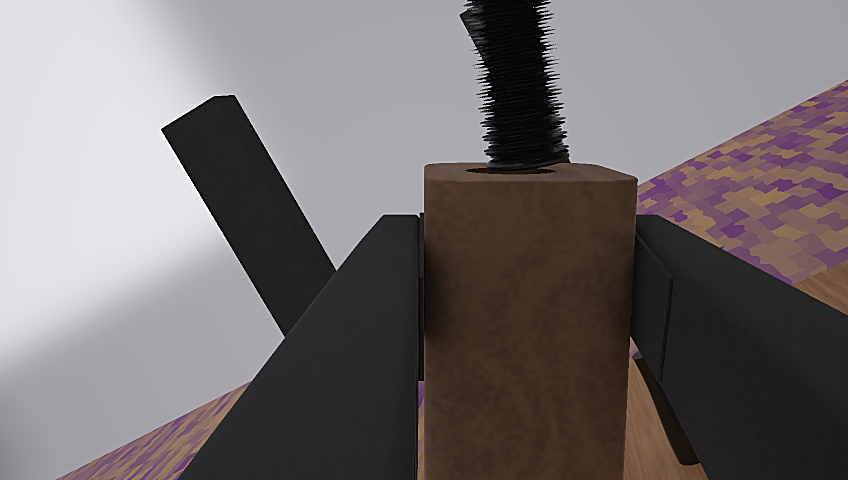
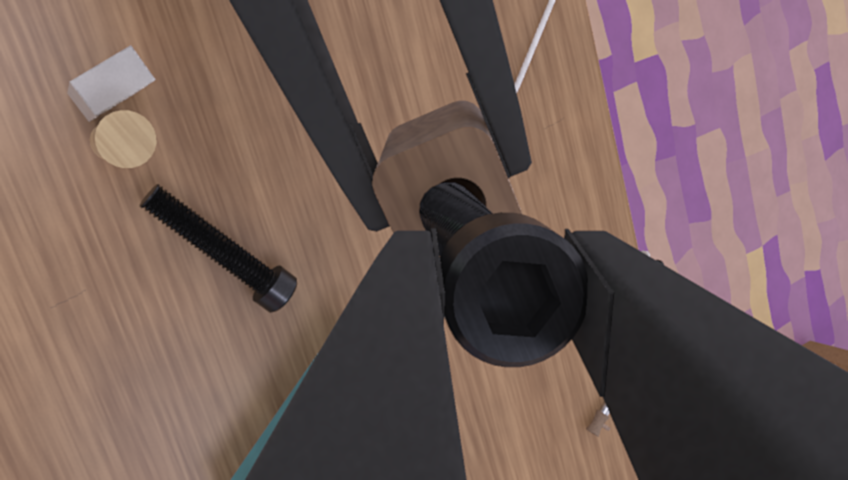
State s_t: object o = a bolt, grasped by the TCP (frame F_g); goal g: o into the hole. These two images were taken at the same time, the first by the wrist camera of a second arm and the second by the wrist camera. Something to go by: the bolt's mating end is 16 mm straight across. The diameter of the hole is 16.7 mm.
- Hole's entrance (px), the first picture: [510, 170]
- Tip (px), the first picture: [527, 163]
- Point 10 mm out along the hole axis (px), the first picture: [511, 116]
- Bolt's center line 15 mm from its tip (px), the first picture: [517, 82]
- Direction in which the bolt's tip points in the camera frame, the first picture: [0.15, 0.96, 0.22]
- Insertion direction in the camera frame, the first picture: [0.00, 0.99, 0.17]
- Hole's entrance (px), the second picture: [457, 206]
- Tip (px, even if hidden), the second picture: [446, 209]
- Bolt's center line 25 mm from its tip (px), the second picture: [458, 225]
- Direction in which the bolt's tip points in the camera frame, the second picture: [-0.10, -0.20, 0.97]
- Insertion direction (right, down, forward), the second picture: [0.02, -0.31, 0.95]
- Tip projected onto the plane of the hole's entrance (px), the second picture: [445, 208]
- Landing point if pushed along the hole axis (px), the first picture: [527, 170]
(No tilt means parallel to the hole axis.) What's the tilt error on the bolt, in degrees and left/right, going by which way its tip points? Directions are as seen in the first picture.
8° right
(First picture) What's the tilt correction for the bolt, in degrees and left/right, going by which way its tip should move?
8° left
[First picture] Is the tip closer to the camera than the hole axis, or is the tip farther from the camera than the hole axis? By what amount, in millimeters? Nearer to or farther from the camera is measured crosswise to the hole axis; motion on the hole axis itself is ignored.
0.2 mm closer
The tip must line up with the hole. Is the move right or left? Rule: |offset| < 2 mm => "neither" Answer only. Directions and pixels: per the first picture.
Left
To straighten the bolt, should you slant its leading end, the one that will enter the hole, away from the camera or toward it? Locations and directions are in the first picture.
toward
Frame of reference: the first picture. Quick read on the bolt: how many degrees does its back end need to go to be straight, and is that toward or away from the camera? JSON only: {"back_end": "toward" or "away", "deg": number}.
{"back_end": "away", "deg": 4}
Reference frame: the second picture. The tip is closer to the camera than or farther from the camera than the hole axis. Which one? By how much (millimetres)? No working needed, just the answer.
0.5 mm farther
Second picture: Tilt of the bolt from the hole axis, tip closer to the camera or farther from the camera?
Farther
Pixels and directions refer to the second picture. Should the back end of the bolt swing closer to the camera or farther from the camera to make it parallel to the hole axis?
Farther
